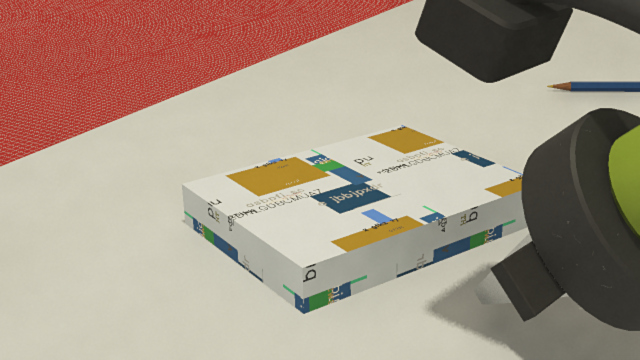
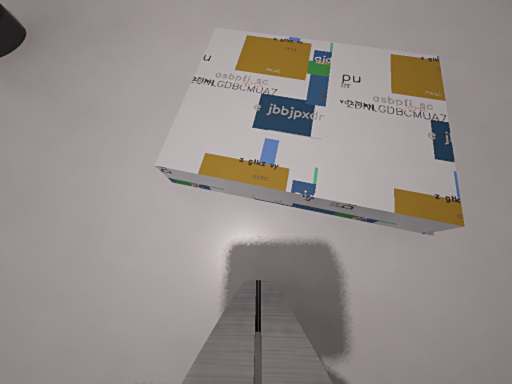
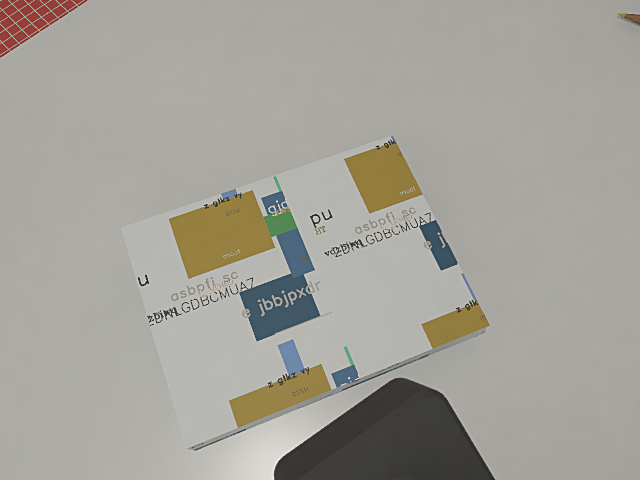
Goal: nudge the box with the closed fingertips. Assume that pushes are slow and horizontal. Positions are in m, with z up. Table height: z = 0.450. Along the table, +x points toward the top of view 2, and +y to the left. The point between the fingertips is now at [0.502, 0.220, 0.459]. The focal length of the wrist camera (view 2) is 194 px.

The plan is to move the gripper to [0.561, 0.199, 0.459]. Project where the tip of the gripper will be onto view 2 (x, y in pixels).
[296, 166]

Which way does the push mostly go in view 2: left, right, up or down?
up

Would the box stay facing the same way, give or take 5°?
Yes.
